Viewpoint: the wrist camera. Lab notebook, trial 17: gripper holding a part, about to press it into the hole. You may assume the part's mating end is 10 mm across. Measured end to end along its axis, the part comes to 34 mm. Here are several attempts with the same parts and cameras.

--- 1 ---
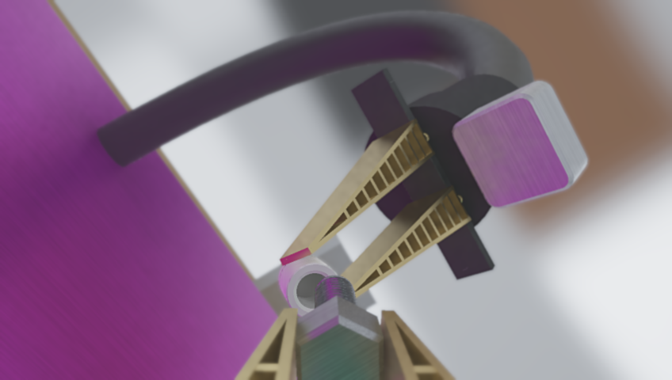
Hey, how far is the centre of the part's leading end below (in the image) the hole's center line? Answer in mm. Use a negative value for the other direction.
-5
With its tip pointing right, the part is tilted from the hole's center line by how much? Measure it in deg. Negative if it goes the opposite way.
10
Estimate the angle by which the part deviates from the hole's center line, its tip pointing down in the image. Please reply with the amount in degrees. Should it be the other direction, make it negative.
-9
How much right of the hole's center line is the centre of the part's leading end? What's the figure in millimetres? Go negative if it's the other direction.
0
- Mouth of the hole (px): (314, 291)

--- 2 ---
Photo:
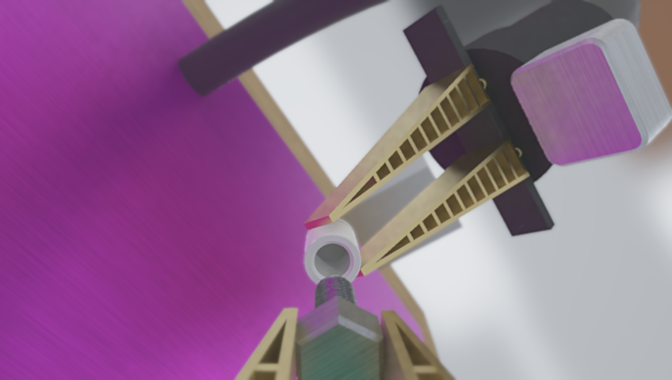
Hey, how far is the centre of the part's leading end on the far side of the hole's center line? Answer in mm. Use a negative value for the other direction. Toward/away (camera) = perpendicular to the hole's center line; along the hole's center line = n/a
0
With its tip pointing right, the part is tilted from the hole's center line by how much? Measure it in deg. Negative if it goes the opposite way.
0
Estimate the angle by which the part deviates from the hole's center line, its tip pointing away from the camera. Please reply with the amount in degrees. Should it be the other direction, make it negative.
0
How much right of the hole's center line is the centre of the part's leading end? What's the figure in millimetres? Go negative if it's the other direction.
0
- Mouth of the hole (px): (332, 261)

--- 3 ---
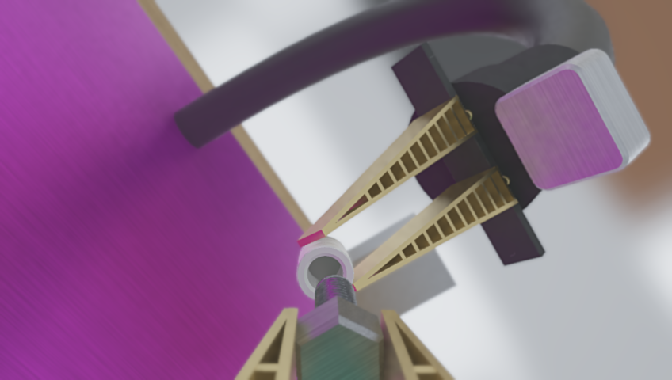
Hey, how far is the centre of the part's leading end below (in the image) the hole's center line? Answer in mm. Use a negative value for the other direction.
-1
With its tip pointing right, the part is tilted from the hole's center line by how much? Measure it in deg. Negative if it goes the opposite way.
1
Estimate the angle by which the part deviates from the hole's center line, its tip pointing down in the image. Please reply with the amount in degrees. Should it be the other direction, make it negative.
-7
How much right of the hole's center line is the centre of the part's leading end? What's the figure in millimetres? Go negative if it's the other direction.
2
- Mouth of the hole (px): (325, 274)
